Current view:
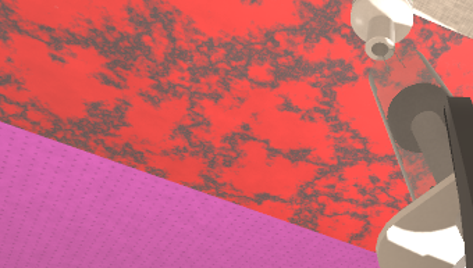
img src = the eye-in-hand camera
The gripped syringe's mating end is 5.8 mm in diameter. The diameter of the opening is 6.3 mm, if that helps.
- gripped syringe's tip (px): (388, 54)
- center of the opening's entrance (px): (380, 49)
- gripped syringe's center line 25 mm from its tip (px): (406, 87)
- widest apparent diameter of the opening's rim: 17 px
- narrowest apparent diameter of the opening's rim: 14 px
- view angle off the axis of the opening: 36°
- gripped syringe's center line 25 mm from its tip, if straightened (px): (387, 102)
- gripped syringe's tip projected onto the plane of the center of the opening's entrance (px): (388, 49)
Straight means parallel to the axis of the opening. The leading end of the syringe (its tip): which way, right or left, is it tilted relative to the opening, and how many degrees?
Left, 13°
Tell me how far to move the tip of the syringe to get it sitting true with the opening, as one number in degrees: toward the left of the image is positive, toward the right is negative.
-13°
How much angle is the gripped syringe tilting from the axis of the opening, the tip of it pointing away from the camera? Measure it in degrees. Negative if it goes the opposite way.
13
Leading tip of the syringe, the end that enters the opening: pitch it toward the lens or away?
Toward the lens
